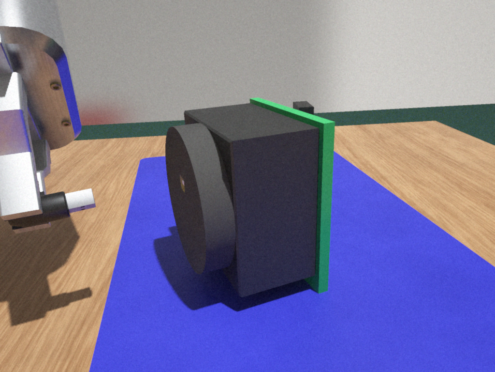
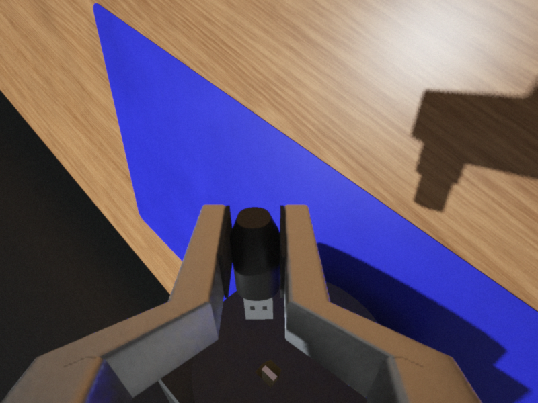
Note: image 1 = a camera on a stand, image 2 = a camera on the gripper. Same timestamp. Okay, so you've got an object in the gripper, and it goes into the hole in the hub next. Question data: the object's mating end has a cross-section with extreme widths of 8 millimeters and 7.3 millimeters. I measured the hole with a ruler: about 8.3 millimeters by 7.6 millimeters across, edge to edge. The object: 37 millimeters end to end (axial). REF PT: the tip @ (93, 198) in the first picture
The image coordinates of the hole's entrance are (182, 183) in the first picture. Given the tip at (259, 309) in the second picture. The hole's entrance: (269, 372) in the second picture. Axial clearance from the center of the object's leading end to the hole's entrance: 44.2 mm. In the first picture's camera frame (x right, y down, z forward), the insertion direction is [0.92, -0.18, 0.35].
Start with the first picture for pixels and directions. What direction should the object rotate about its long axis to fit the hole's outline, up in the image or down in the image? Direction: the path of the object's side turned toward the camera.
down

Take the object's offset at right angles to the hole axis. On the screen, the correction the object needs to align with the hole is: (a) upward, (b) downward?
(b) downward

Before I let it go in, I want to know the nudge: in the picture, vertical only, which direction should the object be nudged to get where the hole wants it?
Down

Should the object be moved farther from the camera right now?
Yes

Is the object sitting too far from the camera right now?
No

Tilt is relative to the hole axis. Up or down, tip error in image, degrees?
Up 2.2°

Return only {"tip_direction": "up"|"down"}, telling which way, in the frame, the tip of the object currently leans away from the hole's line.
{"tip_direction": "up"}

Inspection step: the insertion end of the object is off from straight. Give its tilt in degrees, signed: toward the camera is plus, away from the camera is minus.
-1.9°
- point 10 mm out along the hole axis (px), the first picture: (163, 187)
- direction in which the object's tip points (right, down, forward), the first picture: [0.90, -0.22, 0.38]
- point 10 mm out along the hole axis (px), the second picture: (269, 360)
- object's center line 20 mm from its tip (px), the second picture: (256, 264)
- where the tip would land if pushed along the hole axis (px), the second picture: (262, 371)
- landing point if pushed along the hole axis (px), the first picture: (183, 182)

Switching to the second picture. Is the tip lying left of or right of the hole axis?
left

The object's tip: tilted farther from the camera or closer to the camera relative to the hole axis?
closer

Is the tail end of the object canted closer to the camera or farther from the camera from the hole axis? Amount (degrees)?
2.8° farther
